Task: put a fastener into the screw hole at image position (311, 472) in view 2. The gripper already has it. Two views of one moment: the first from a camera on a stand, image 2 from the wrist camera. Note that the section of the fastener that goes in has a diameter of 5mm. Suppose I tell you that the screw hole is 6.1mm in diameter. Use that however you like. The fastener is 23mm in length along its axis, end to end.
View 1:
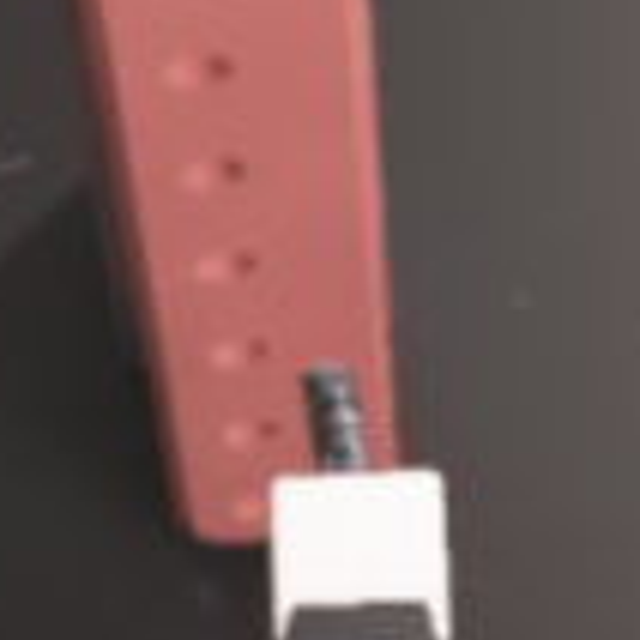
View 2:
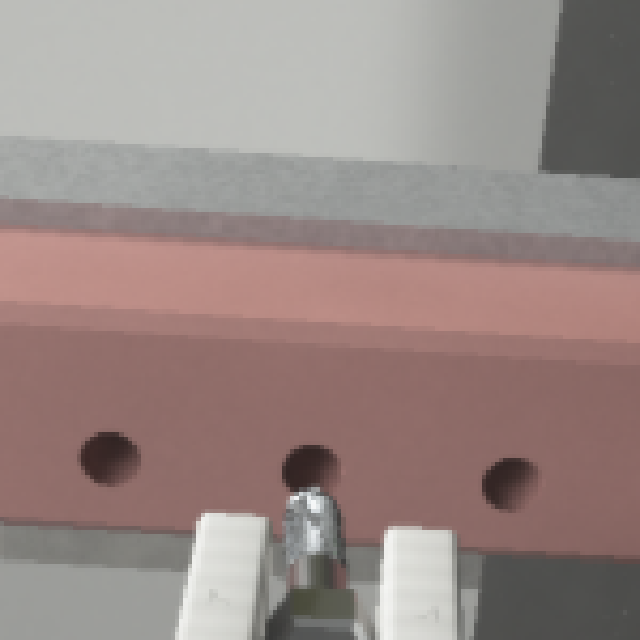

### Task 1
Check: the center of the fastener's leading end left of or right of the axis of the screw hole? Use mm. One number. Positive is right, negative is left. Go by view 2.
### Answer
0.3

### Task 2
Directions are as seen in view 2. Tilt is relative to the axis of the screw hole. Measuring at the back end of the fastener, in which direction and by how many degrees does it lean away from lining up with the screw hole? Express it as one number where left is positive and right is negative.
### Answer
-3°

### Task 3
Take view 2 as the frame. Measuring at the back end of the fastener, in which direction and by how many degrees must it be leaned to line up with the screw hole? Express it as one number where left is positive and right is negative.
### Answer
+3°

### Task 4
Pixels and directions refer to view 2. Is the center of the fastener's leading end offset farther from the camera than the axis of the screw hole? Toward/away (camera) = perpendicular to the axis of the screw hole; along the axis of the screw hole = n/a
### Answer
No

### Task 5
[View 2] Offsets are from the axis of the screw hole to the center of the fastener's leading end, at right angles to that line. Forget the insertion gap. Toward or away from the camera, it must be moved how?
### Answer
Away from the camera
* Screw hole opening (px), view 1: [211, 173]
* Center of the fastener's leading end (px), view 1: [325, 373]
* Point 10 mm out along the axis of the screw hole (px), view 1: [228, 269]
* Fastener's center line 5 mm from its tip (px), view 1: [334, 424]
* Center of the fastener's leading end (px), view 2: [313, 514]
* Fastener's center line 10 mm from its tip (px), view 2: [316, 575]
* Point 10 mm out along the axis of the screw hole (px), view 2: [309, 520]
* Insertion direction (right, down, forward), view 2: [0.00, -0.34, 0.94]
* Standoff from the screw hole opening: 21.8 mm
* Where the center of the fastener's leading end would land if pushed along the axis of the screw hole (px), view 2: [317, 407]
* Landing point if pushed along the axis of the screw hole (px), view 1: [287, 162]

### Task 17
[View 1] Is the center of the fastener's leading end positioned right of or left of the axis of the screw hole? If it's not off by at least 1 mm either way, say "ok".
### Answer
Right

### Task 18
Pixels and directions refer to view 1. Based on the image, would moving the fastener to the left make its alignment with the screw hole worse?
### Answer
No
